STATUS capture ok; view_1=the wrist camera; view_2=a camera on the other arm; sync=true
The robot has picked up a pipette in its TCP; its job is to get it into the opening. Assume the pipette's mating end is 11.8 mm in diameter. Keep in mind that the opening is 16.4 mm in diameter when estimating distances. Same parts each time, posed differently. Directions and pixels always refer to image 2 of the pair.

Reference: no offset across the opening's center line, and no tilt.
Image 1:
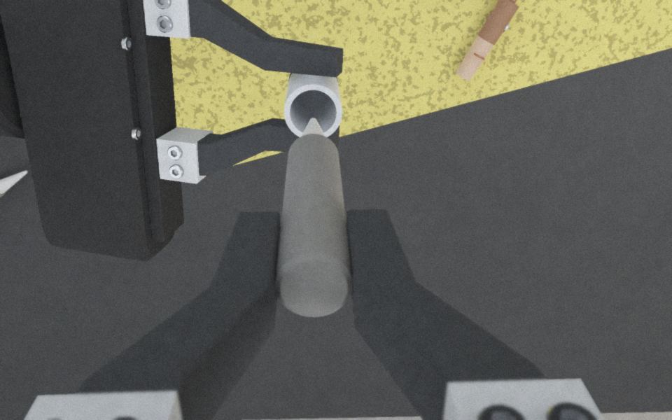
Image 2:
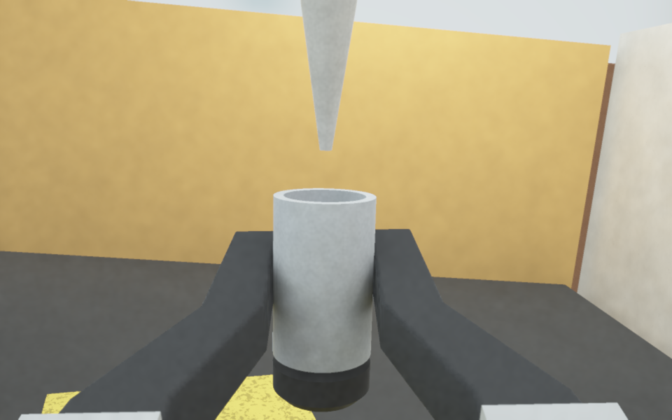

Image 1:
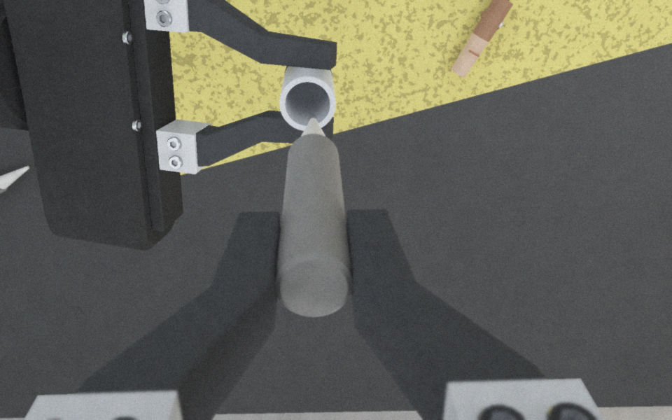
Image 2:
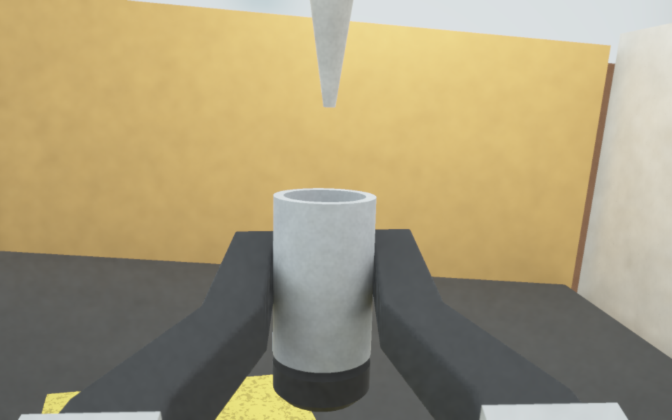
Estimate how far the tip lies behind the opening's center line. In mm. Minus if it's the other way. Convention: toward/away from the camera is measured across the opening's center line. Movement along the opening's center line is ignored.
2

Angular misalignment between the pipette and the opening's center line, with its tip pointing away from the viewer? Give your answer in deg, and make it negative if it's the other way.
0.0

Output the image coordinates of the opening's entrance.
(324, 195)

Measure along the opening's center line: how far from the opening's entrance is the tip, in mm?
17 mm

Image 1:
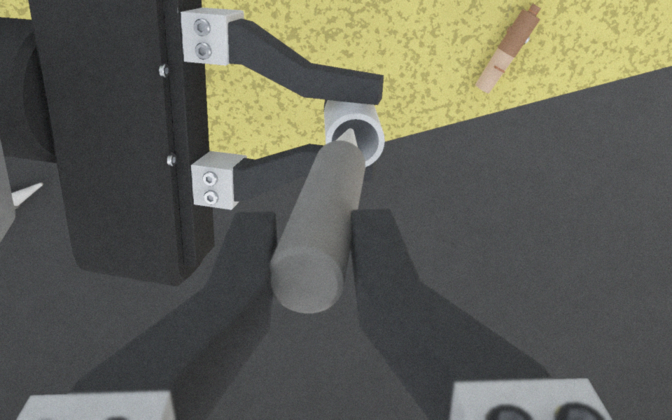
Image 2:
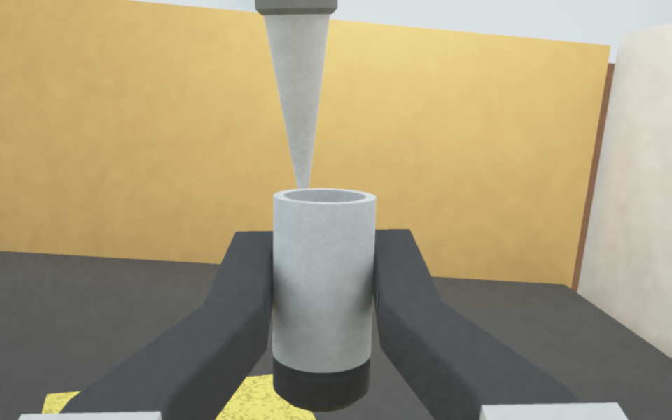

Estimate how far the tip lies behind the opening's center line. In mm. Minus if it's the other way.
-2

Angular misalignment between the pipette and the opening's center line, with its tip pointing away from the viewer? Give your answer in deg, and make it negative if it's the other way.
8.6

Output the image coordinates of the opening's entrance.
(324, 195)

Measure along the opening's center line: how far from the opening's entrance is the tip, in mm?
2 mm

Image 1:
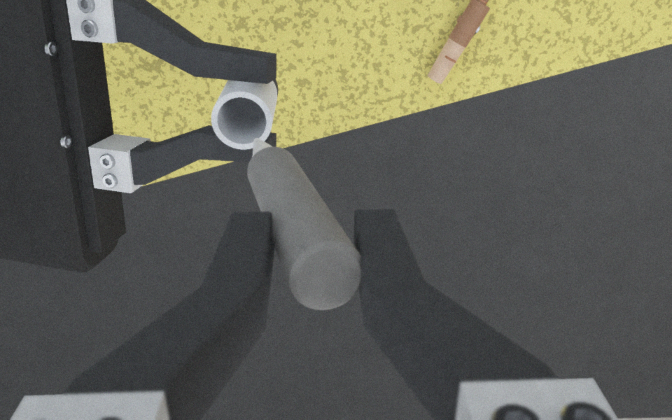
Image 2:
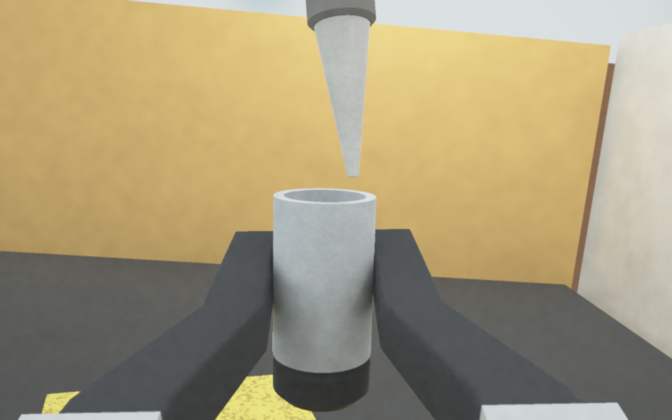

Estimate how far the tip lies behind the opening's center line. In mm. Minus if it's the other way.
5

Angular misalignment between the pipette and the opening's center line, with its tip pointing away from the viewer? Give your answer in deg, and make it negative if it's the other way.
-12.7

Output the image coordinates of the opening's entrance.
(324, 195)

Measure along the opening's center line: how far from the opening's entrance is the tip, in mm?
3 mm

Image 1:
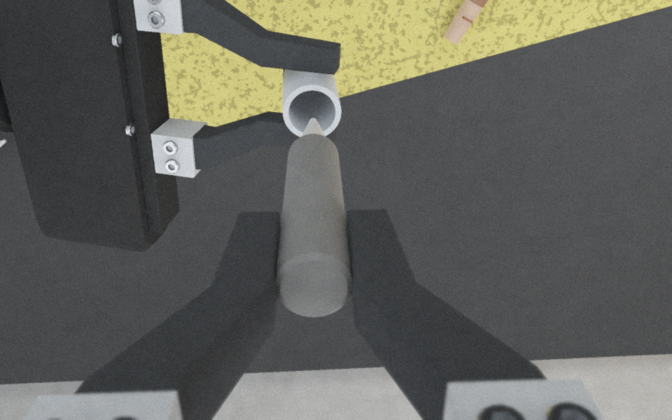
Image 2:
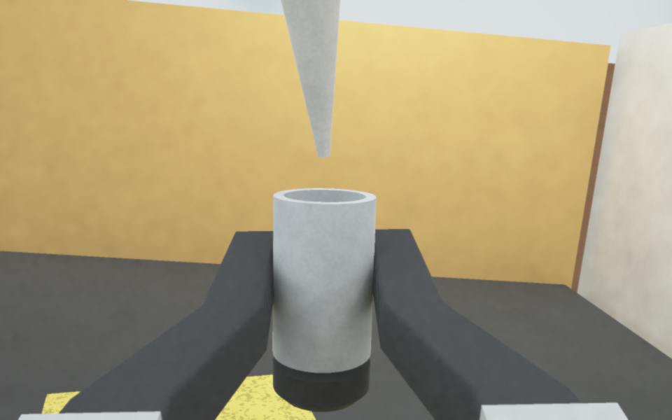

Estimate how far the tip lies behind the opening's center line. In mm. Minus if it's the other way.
0

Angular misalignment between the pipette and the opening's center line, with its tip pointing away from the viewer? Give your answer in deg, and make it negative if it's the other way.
2.6

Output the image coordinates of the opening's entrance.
(324, 195)

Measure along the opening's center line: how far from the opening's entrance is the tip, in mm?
8 mm

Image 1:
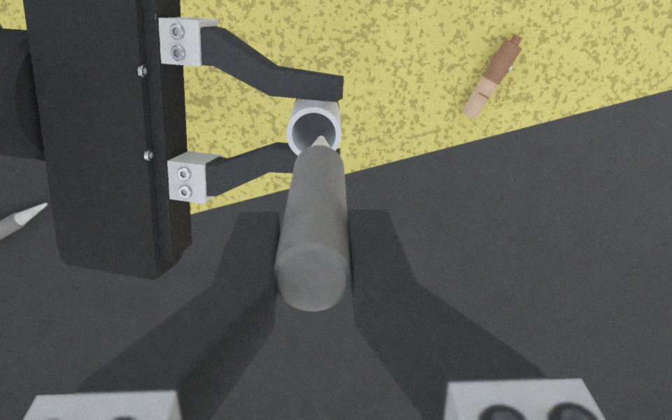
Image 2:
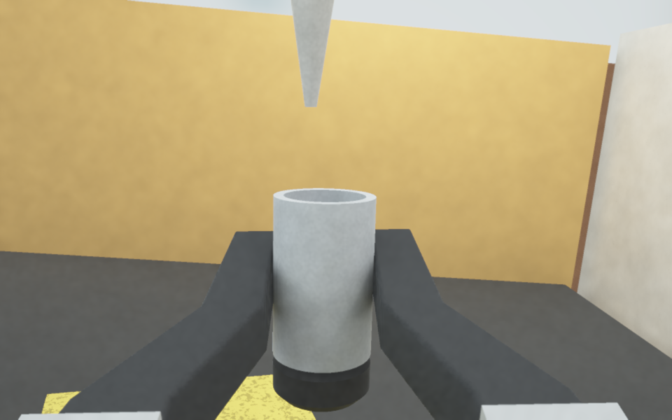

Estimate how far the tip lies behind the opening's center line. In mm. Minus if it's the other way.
3

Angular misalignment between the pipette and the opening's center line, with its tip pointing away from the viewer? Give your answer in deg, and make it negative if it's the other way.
0.0

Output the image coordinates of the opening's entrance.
(324, 195)

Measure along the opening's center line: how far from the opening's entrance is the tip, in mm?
17 mm
